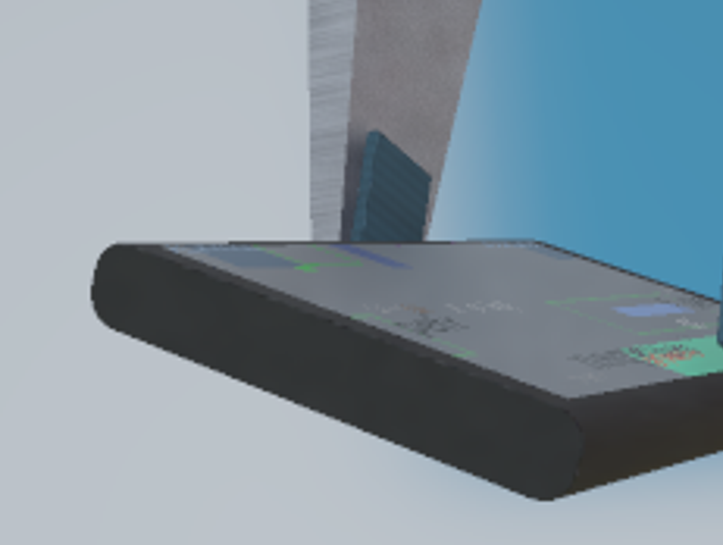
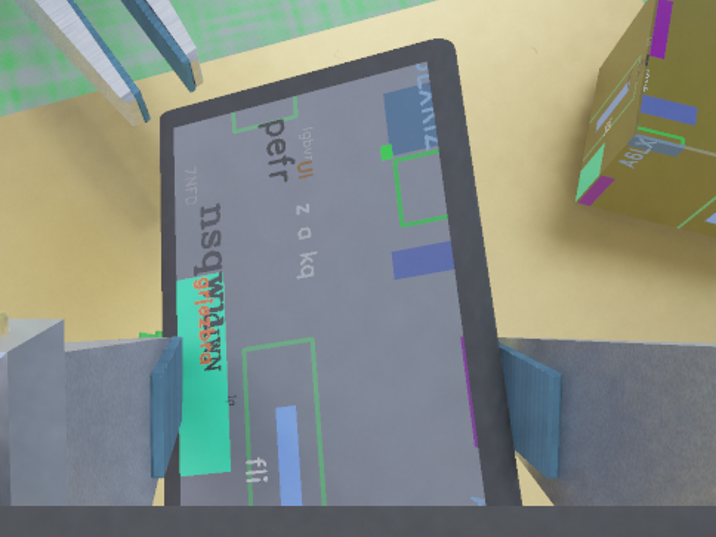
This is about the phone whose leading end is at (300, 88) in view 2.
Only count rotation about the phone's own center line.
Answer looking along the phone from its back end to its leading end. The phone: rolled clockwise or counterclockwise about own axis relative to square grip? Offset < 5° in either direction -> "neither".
Counterclockwise
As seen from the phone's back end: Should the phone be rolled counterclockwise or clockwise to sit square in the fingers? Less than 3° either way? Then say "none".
Clockwise
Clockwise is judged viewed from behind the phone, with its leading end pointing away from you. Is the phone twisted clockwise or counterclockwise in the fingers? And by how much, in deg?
Counterclockwise, 23°
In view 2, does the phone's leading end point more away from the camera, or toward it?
Away
